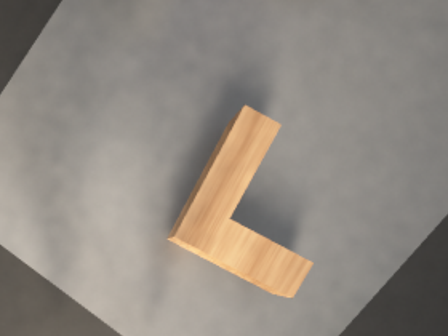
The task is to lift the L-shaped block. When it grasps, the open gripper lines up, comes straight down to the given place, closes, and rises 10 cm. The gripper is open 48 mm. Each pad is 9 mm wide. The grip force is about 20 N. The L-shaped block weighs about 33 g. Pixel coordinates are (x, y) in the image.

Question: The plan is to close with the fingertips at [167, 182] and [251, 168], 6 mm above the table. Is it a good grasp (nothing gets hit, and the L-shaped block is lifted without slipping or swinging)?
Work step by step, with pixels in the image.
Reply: Way in: a finger hits the L-shaped block at [264, 151].
Answer: No
